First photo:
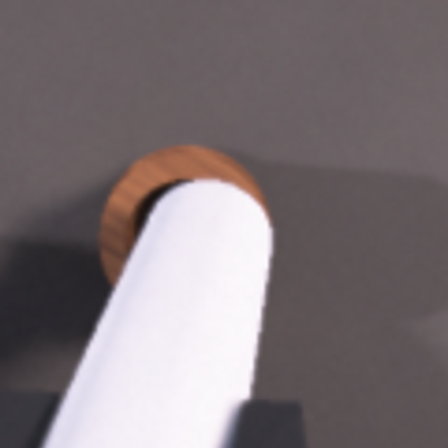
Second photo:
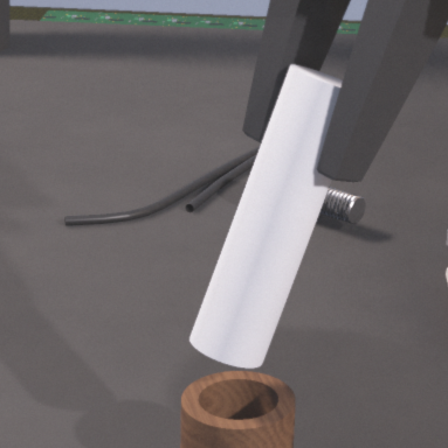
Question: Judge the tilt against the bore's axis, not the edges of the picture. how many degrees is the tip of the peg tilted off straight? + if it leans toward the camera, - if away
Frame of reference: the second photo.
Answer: +8.3°
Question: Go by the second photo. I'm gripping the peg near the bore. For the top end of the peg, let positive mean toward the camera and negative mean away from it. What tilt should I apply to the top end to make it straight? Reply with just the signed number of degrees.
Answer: 8.3
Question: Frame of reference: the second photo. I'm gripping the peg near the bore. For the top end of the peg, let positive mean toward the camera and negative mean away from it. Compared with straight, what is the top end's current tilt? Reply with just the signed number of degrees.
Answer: -8.3
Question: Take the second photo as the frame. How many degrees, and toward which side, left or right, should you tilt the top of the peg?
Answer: 18.0 degrees, left
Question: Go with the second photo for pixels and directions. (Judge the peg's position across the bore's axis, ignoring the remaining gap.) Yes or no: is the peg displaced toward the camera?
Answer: No
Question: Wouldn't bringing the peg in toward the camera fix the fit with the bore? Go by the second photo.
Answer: Yes
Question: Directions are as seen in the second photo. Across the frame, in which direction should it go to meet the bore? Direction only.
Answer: right
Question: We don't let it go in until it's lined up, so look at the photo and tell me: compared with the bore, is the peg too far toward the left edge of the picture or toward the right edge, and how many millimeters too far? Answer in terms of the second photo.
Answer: Toward the left edge, 3.6 mm
